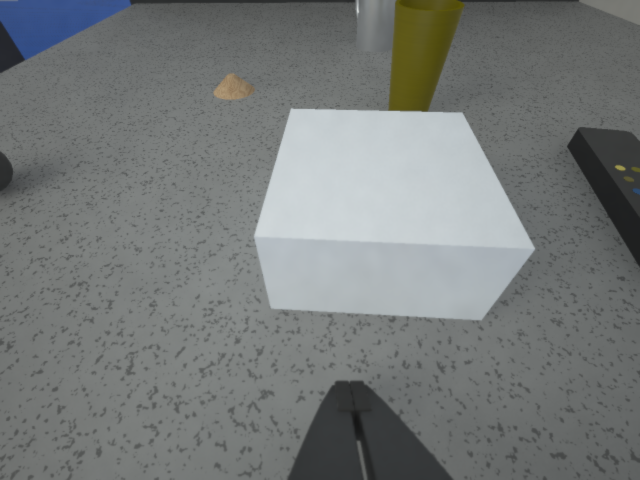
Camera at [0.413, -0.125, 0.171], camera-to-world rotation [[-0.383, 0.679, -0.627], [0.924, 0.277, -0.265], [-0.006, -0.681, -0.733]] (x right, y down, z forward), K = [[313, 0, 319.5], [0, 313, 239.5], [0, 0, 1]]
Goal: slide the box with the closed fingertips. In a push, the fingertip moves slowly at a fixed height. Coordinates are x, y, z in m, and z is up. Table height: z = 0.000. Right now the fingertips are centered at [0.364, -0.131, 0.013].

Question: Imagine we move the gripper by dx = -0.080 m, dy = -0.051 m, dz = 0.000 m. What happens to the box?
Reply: It slides, and turns clockwise by about 20° (seen from above).
